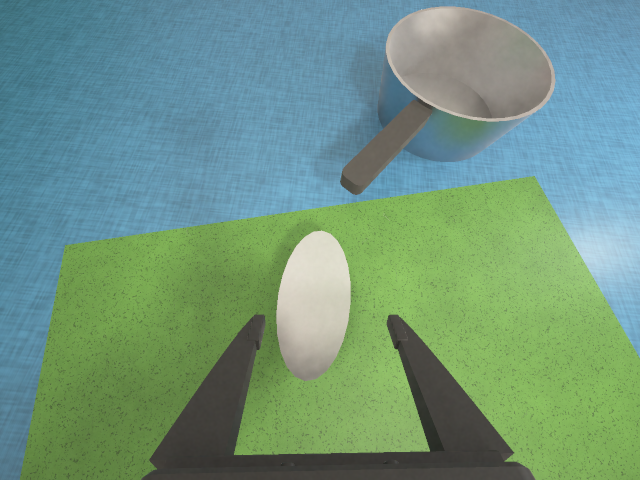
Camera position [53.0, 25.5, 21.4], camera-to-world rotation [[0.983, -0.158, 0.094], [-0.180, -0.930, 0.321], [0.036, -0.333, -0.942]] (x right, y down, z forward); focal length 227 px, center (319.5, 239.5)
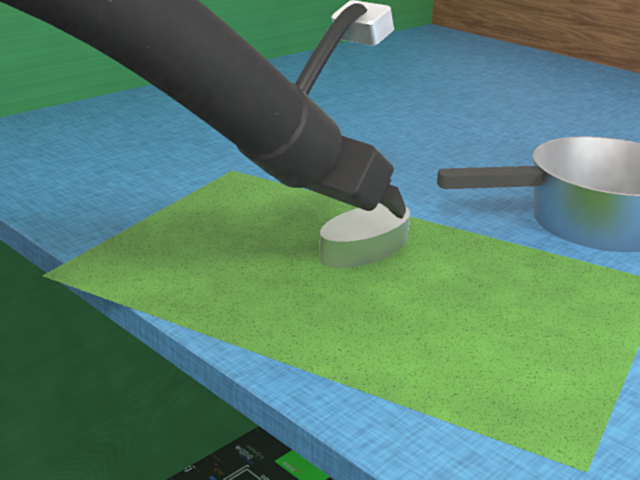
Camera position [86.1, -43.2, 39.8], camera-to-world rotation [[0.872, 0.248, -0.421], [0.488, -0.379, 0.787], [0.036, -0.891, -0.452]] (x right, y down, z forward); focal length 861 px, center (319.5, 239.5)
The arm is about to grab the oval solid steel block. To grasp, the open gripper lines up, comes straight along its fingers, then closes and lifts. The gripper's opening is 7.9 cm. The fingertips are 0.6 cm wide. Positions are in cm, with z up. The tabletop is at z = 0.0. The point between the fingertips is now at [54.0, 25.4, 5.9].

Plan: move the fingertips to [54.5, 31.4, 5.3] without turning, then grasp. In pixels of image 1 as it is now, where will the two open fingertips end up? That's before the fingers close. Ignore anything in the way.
[264, 234] and [368, 235]

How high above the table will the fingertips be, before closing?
5.3 cm

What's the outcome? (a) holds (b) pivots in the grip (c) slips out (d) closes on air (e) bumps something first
d

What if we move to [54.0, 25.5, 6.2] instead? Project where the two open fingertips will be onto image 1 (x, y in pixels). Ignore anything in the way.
[264, 316] and [387, 316]

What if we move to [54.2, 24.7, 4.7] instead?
[272, 328] and [386, 328]

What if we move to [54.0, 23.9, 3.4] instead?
[274, 340] and [382, 340]

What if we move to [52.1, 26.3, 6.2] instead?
[233, 308] and [356, 309]
